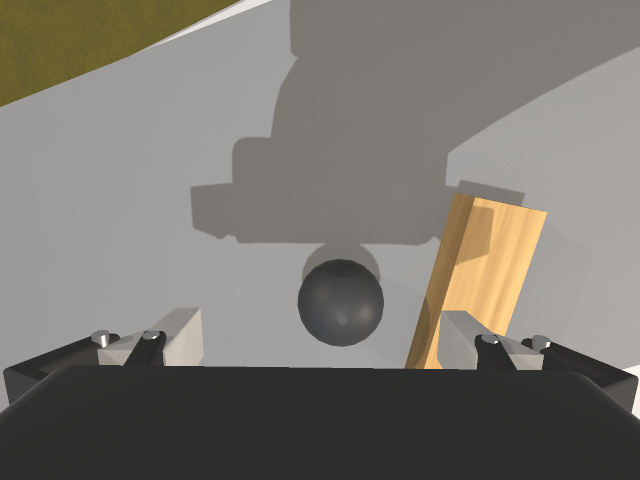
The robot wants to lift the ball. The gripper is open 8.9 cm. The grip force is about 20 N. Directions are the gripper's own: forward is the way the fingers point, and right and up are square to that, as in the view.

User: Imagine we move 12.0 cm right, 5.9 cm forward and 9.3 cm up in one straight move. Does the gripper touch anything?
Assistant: No.

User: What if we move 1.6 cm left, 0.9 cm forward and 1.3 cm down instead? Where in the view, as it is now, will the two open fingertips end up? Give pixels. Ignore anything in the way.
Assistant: (171, 351) and (389, 354)

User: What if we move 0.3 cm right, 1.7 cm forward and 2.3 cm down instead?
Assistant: (223, 363) and (428, 365)

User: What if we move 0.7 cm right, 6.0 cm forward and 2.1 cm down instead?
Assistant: (253, 317) and (414, 319)

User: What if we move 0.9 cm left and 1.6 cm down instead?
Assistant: (182, 370) and (412, 373)
